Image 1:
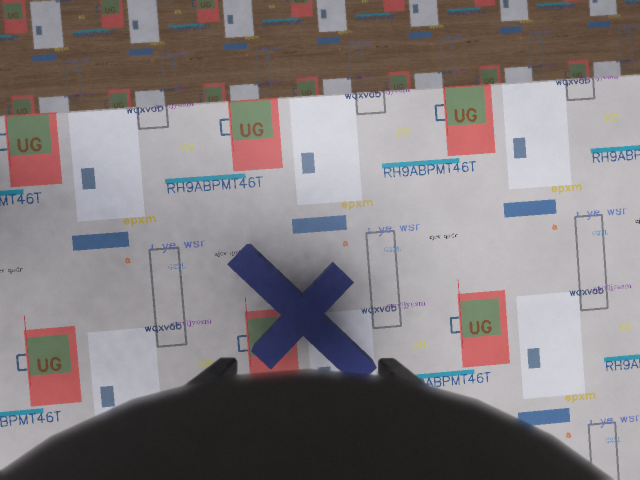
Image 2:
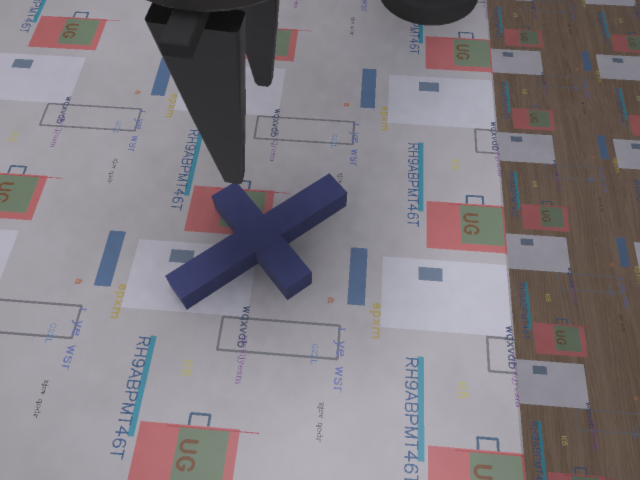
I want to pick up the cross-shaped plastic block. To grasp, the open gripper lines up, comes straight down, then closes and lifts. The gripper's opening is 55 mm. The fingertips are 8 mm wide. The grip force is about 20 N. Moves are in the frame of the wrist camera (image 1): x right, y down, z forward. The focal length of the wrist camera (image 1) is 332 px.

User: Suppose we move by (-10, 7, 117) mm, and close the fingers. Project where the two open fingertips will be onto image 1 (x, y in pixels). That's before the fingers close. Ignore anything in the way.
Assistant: (263, 315) and (337, 316)

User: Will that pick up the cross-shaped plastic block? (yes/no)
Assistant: yes

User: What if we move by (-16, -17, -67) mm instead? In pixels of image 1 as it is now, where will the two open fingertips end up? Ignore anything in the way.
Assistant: (62, 411) and (353, 411)
